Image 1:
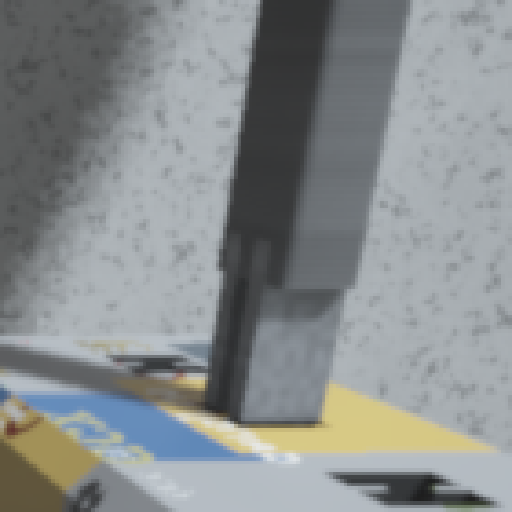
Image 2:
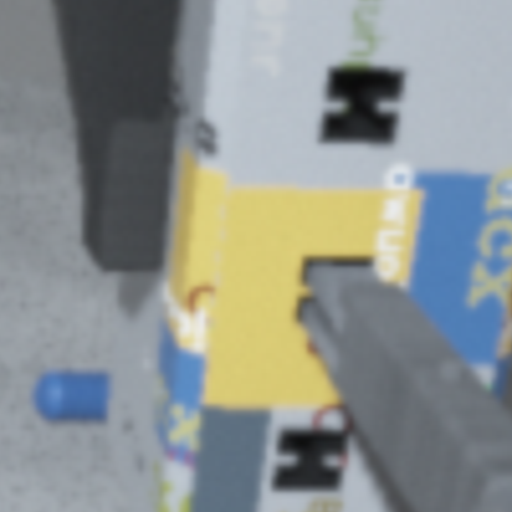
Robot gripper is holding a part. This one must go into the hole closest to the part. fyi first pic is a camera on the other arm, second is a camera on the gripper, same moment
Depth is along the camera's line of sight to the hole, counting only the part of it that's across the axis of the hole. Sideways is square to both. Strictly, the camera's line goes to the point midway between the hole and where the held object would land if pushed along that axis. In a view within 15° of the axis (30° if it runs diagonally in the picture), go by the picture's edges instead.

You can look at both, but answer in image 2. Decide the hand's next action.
It's lined up and straight, so guide it straight in.
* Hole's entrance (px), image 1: (261, 414)
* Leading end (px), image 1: (259, 412)
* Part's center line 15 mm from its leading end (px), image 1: (295, 209)
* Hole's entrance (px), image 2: (334, 291)
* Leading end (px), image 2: (335, 293)
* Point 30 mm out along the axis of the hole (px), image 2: (430, 422)
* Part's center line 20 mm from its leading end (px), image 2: (396, 376)
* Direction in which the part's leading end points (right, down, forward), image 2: [-0.01, -0.43, 0.90]
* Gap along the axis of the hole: 0.2 mm
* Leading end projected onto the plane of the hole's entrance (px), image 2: (334, 293)
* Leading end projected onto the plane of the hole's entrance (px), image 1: (259, 414)
